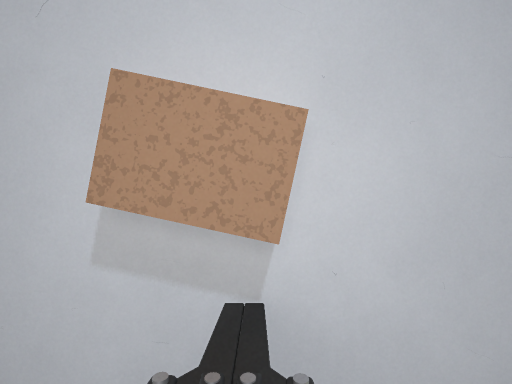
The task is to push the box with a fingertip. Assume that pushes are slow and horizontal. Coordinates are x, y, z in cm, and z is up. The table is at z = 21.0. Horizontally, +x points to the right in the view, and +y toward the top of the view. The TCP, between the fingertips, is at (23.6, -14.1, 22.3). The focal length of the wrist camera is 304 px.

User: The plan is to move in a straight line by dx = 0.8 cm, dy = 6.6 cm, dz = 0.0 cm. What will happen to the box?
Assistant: It slides, and turns counterclockwise by about 30° (seen from above).

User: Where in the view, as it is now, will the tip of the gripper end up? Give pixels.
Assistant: (260, 182)

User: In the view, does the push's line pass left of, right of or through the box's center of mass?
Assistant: Right of it

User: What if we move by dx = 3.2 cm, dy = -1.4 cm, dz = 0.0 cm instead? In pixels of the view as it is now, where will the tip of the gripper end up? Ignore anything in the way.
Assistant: (311, 345)

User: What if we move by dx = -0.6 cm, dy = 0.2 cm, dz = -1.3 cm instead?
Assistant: (234, 302)

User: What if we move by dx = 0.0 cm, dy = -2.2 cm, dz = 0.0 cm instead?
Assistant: (244, 361)

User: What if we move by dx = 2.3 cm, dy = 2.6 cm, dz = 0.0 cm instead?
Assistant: (292, 265)
